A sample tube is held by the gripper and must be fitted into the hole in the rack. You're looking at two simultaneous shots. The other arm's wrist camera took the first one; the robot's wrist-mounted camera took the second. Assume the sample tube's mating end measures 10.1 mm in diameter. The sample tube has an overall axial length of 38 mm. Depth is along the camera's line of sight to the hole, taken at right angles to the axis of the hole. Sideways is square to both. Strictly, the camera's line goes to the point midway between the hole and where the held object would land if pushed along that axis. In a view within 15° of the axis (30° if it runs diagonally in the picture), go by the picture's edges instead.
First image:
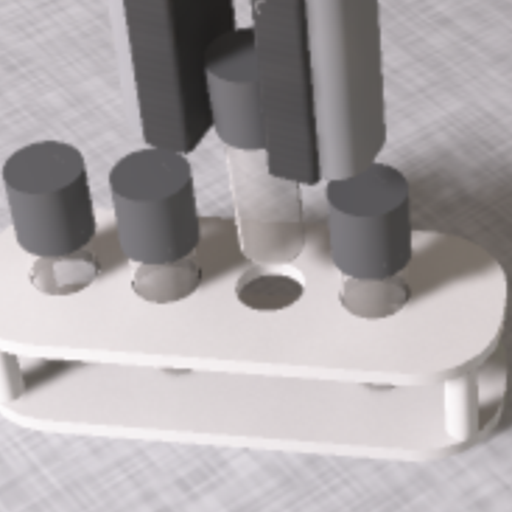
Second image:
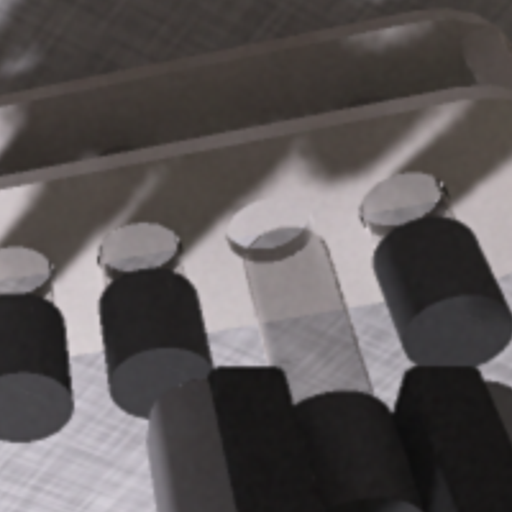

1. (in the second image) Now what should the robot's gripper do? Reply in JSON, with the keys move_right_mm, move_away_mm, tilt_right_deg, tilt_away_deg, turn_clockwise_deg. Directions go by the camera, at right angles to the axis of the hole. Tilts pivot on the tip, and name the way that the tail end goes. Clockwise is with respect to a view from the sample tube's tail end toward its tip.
{"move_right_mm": -0.9, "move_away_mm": 2.2, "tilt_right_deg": 1, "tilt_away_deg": -2, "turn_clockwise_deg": 0}
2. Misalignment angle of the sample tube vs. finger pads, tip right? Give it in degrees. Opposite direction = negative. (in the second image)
0
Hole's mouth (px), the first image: (270, 286)
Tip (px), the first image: (273, 245)
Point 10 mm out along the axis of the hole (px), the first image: (264, 238)
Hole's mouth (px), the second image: (270, 231)
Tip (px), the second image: (284, 253)
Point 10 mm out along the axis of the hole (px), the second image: (286, 288)
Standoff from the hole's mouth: 6.5 mm
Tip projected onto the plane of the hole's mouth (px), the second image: (273, 216)
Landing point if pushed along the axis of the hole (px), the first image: (277, 276)
